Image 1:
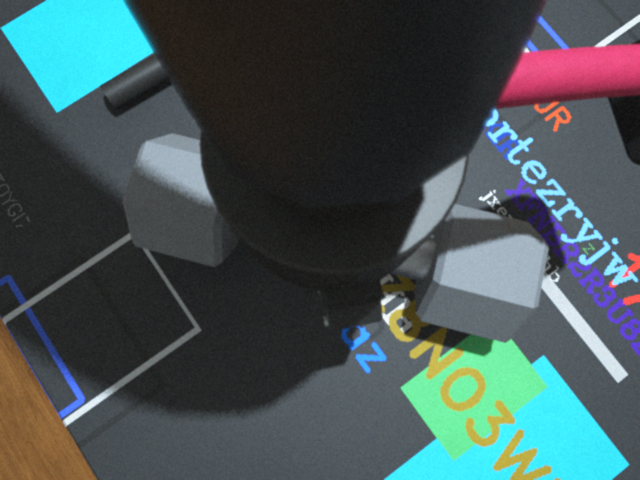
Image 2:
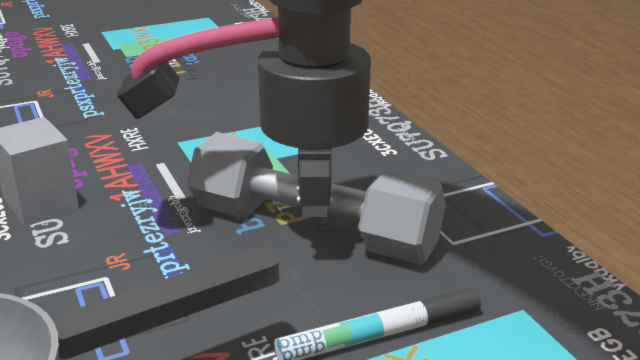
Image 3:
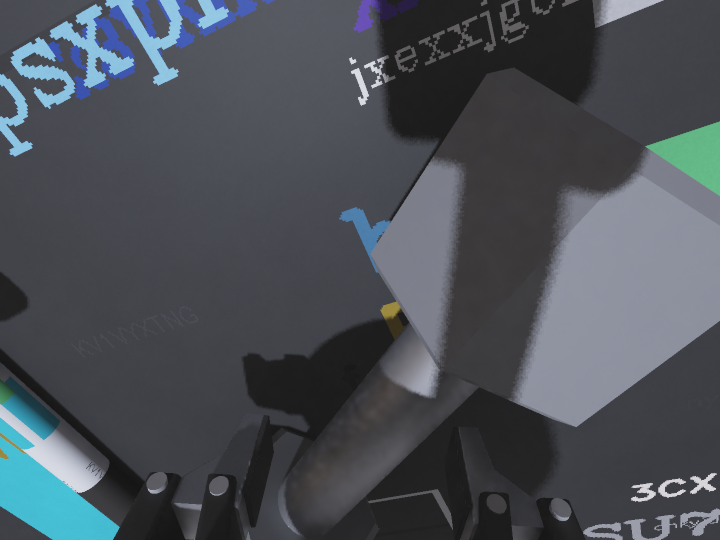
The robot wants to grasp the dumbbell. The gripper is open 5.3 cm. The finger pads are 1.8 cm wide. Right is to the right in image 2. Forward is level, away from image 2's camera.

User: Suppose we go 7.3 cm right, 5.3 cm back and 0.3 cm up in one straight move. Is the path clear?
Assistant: No.
